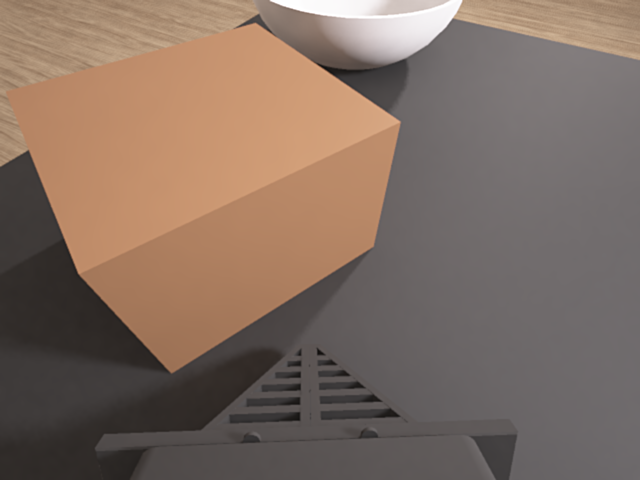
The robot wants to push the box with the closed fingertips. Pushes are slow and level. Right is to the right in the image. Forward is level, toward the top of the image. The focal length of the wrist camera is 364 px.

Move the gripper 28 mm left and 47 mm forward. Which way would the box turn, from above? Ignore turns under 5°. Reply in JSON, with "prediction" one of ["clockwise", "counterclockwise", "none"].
{"prediction": "none"}

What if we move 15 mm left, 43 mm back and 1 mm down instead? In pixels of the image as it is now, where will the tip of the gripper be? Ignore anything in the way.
[266, 471]
